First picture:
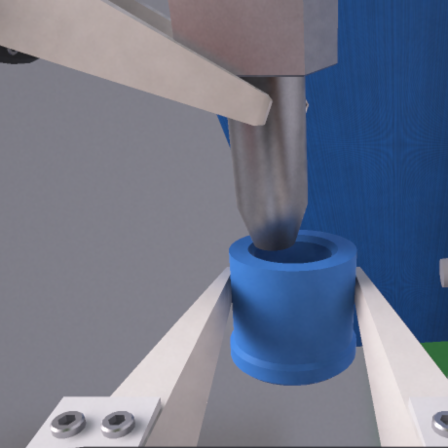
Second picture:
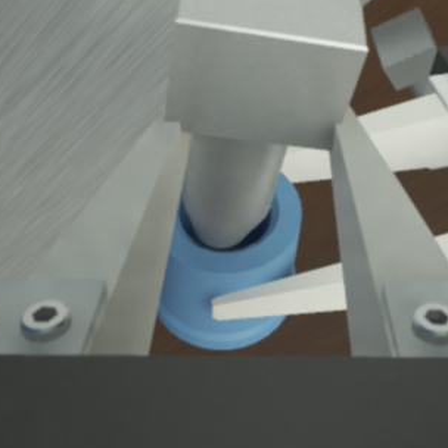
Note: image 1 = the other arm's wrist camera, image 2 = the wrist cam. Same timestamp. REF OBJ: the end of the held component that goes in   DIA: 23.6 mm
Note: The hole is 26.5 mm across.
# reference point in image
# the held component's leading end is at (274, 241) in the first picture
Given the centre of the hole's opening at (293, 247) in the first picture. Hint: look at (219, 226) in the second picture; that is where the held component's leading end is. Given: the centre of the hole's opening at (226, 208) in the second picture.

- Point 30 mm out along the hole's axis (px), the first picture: (292, 156)
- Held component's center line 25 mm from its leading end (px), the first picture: (270, 170)
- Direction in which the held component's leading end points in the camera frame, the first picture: [0.03, 0.87, 0.49]
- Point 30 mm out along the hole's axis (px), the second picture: (229, 135)
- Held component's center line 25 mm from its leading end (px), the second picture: (232, 168)
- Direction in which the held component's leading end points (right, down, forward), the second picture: [-0.19, 0.70, 0.69]
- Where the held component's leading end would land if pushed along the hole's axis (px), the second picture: (219, 228)
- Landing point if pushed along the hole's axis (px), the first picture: (274, 244)
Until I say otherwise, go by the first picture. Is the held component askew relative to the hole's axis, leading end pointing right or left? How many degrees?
2° right
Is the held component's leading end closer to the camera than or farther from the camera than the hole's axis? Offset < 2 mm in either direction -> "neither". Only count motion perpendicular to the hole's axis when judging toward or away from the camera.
Farther
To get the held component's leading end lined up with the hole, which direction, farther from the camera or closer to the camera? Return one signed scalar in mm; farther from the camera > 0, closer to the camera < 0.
-3.6
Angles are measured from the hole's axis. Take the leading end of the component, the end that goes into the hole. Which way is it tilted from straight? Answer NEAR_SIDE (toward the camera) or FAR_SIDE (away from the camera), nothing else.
FAR_SIDE
